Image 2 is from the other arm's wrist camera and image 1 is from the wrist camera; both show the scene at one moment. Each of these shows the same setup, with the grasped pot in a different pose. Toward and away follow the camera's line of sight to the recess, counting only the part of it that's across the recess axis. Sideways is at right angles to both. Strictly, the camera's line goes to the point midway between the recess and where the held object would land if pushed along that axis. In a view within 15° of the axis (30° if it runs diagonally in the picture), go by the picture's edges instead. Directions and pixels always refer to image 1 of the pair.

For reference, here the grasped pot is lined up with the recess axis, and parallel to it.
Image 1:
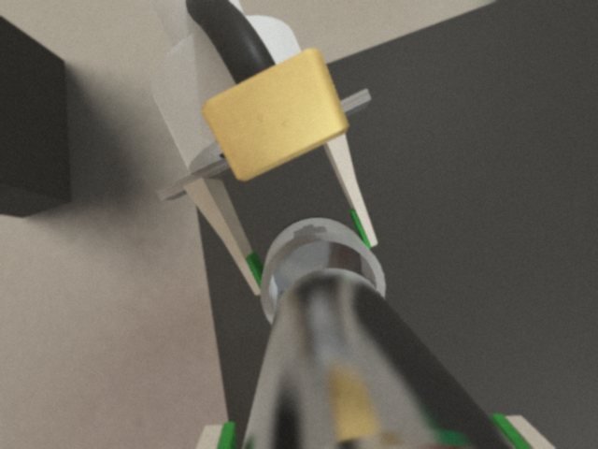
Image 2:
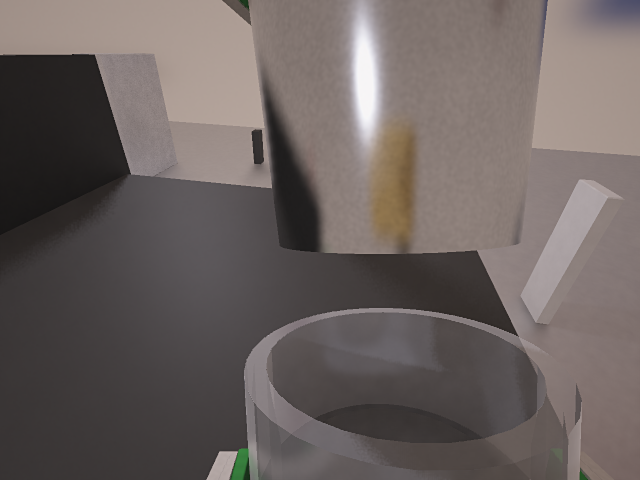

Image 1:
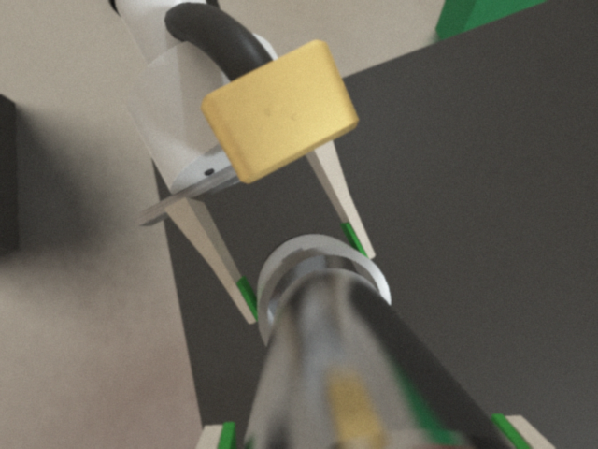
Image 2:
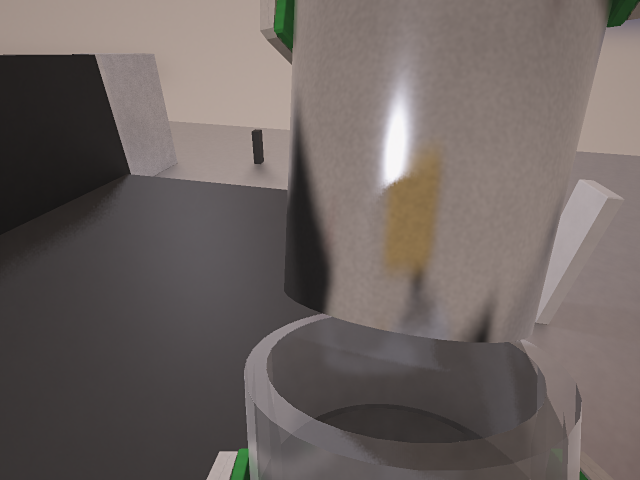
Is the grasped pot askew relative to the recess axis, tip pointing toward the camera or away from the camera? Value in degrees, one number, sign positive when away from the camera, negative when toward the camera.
-3
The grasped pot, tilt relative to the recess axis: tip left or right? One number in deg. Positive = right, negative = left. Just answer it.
9
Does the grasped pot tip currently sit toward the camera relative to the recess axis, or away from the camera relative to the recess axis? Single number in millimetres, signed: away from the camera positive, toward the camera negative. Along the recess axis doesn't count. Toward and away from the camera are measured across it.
-2
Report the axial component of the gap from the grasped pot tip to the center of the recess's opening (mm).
12

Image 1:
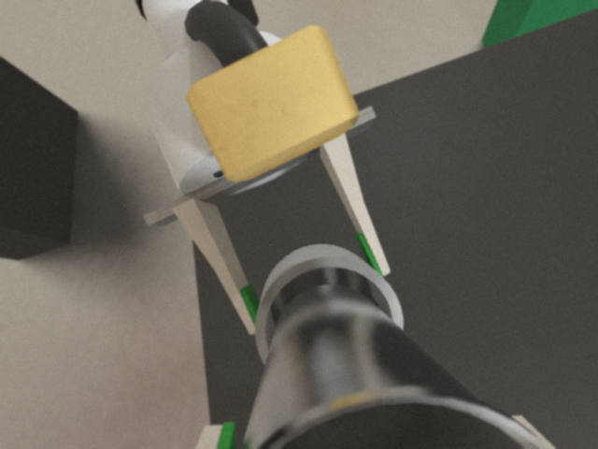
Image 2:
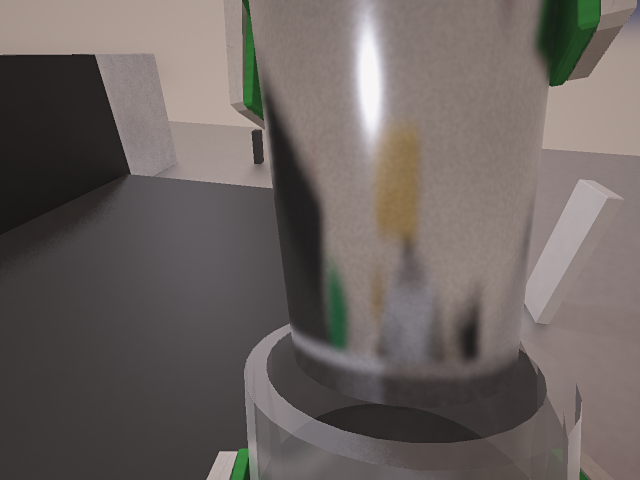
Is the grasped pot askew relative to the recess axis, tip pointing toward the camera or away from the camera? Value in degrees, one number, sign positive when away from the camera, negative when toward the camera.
0
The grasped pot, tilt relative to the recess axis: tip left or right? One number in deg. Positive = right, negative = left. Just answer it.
0
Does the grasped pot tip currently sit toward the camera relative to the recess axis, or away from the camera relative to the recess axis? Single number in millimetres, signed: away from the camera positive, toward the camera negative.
3
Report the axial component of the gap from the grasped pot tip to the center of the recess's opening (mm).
0

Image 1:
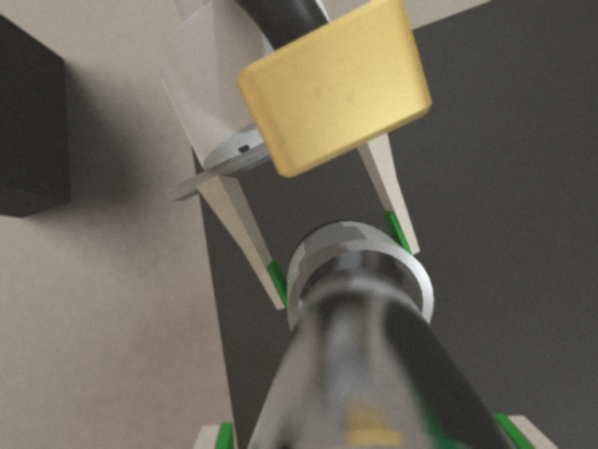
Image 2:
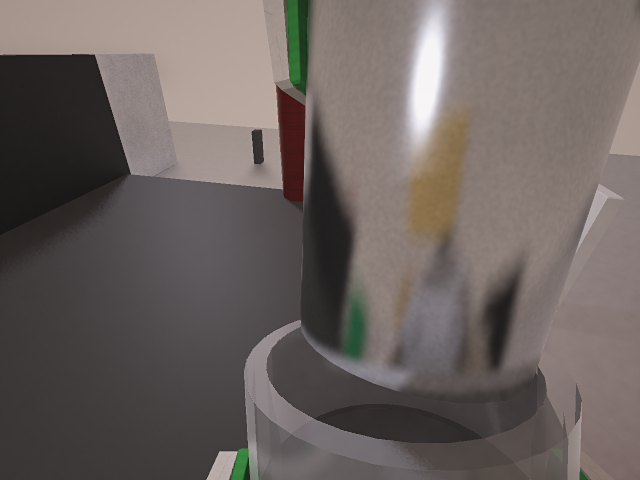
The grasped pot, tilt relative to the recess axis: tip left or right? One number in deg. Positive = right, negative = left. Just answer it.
9
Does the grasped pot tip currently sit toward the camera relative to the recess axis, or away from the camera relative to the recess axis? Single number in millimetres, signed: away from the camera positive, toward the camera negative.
1
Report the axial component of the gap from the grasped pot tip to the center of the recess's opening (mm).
4
